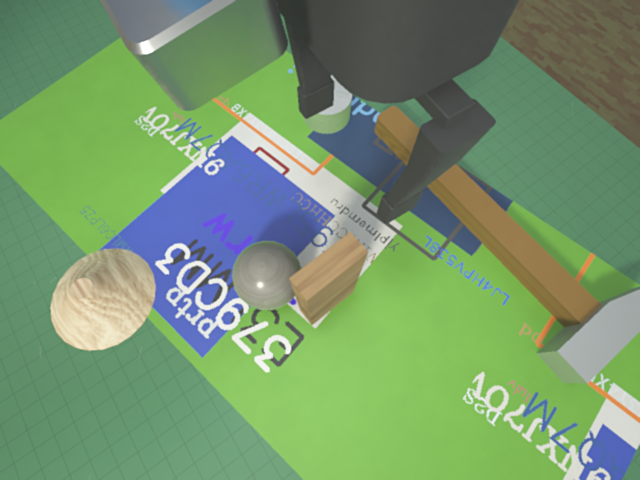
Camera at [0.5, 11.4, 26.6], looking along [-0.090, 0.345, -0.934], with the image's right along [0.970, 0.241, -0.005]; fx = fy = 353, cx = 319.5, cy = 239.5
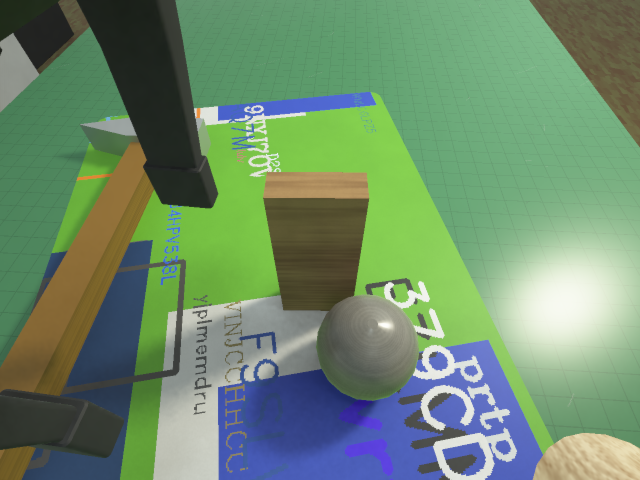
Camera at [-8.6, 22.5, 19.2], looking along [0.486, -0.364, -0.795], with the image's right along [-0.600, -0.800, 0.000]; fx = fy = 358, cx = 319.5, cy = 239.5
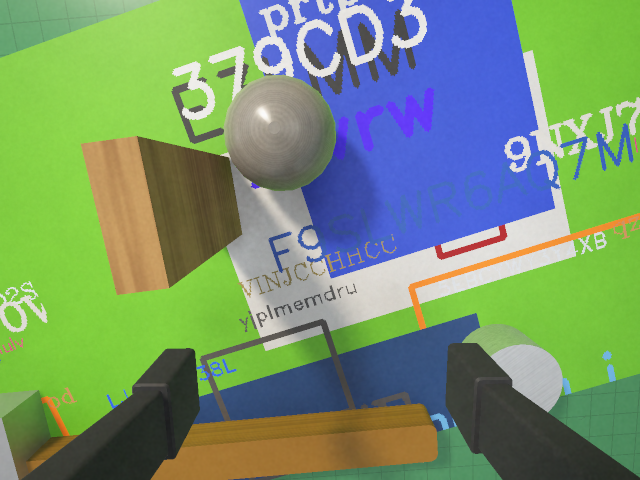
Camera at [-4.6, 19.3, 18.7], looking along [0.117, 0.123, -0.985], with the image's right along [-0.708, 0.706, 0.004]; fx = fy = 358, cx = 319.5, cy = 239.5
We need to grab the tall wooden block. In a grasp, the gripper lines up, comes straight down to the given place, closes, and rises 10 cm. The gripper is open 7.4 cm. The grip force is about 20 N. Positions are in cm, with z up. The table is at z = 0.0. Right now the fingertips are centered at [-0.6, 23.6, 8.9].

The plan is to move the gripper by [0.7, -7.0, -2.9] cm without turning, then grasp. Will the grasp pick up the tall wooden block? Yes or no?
Yes

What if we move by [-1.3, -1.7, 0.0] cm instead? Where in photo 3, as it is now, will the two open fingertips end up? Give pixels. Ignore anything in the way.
[183, 313] and [439, 308]

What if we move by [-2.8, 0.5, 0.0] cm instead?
[276, 328] and [530, 323]

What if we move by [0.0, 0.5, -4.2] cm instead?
[241, 331] and [418, 328]

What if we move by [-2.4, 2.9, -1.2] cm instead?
[322, 368] and [544, 364]

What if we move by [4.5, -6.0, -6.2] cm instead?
[80, 284] and [239, 281]

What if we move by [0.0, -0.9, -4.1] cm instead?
[214, 309] and [395, 305]
